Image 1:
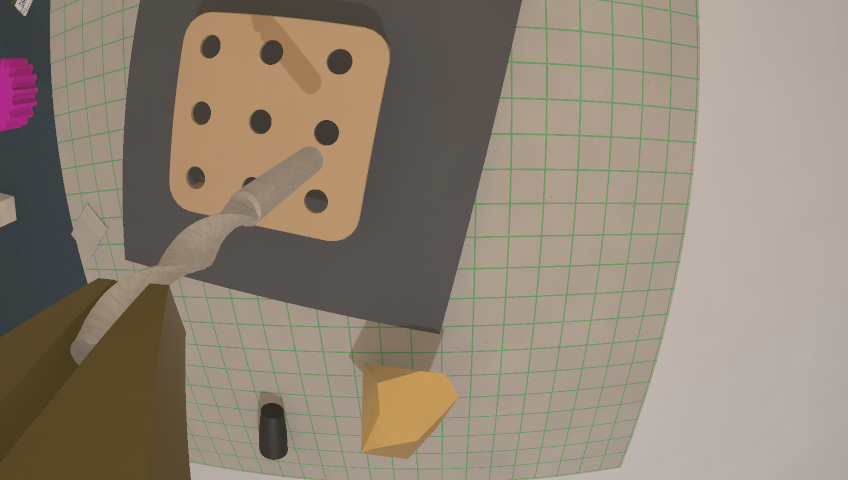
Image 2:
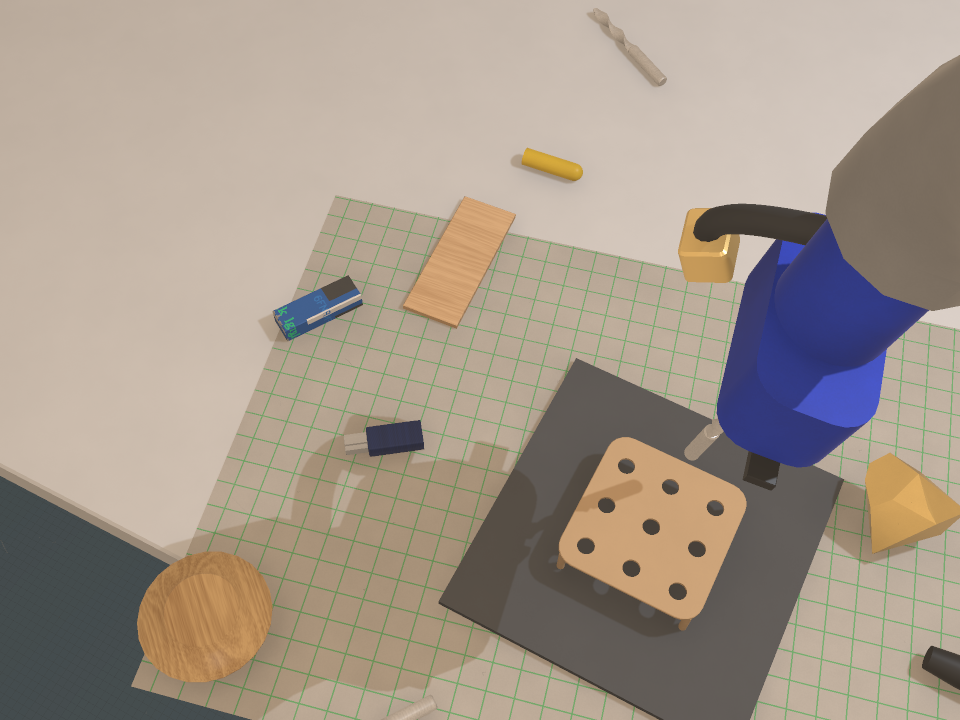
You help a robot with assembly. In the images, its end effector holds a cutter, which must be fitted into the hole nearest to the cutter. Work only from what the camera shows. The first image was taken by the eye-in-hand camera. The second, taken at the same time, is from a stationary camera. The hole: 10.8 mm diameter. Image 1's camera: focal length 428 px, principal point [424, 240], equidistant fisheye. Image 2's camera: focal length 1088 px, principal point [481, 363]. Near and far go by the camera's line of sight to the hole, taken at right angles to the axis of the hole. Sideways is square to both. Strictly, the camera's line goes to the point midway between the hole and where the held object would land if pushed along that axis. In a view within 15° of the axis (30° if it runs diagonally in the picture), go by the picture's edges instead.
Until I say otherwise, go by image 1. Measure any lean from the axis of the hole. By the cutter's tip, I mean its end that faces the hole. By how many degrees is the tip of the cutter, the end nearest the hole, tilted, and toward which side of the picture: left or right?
7.4° to the right

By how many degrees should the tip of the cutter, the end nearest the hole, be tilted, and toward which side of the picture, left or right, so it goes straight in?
7.4° to the left

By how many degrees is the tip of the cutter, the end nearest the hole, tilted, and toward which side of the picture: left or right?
7.4° to the right

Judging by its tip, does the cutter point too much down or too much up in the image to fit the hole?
up

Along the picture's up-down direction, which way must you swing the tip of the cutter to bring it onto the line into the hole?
Downward

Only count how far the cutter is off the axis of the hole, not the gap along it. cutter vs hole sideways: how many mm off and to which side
4.6 mm, right

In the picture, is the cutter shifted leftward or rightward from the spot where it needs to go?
It's shifted rightward.

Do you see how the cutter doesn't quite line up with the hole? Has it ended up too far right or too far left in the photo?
It's ended up too far right.

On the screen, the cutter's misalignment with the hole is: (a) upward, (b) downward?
(b) downward

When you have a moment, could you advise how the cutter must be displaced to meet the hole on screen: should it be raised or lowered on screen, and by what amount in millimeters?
Raised, 4.8 mm

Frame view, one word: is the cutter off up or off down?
down
